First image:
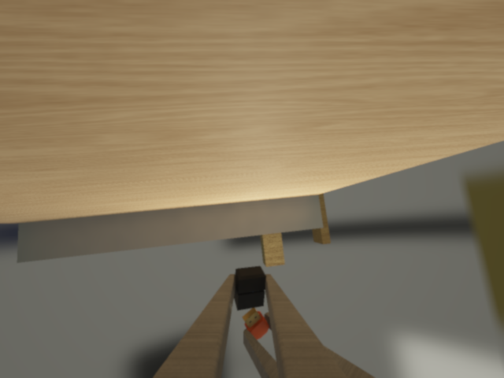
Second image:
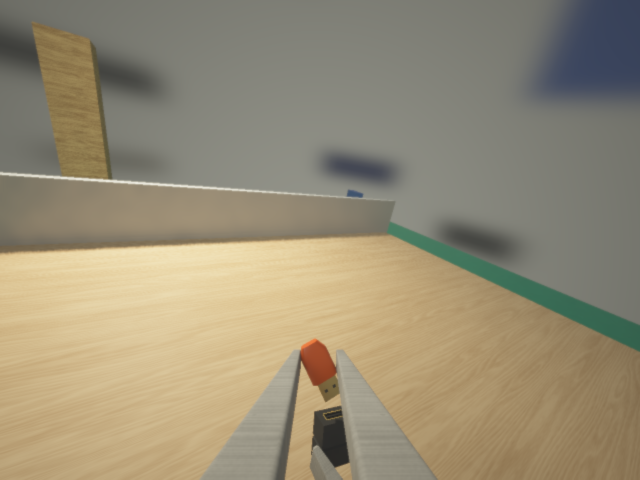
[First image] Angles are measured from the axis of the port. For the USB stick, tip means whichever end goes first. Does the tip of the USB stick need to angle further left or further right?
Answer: Further right

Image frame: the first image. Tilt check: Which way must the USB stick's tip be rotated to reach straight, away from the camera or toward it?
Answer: The tip must be rotated 21° away from the camera.

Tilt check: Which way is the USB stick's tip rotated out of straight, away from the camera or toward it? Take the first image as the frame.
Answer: The tip is rotated 21° toward the camera.

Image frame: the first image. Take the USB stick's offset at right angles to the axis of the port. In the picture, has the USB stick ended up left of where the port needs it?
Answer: No
